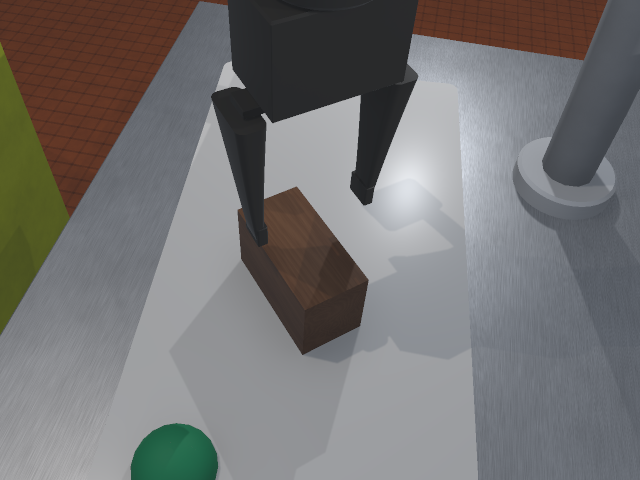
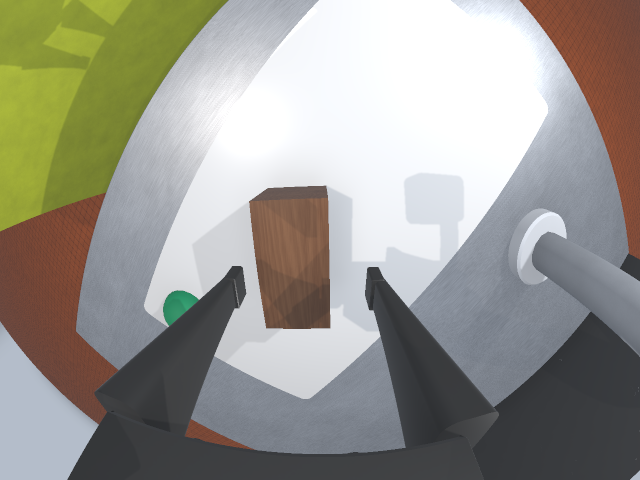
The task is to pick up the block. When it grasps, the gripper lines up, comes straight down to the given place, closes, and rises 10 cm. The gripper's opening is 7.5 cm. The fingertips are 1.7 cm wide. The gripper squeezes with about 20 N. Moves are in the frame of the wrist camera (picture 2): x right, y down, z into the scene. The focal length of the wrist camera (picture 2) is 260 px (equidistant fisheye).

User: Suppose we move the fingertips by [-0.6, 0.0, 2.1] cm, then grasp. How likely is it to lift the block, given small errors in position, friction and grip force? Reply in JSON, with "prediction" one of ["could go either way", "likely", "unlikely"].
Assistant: {"prediction": "unlikely"}
